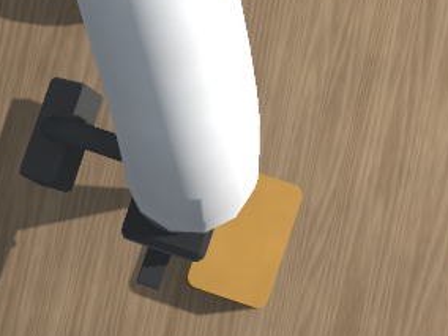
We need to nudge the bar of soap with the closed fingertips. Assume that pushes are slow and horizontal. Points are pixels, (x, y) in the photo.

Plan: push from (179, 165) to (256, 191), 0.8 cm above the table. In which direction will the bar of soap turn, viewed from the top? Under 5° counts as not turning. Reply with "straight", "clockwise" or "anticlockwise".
clockwise
